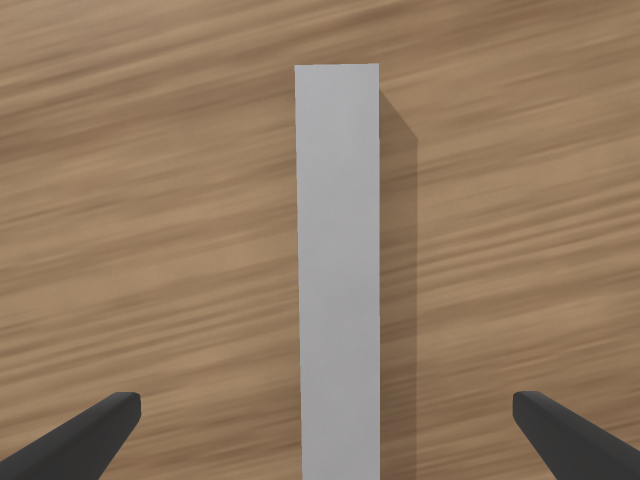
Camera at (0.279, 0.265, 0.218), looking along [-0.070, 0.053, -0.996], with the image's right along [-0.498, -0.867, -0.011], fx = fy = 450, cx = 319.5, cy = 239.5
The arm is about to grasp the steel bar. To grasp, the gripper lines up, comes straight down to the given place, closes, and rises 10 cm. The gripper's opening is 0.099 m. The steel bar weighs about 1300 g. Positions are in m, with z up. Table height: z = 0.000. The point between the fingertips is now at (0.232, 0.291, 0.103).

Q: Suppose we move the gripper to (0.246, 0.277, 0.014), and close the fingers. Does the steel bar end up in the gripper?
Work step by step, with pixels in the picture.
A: Open fingertips: (229, 278) and (445, 277)
Their height above the table: 0.014 m
Way in: clear.
The fingers overlap it by 0.011 m from their tips.
Width at the pads: 0.035 m
Once gripped, the pads press on it head-on.
Weight: about 1300 g
Center of mass: (338, 276), 0.001 m horizontally from the middle of where it's gripped
The pads can hold that.
Answer: Yes.
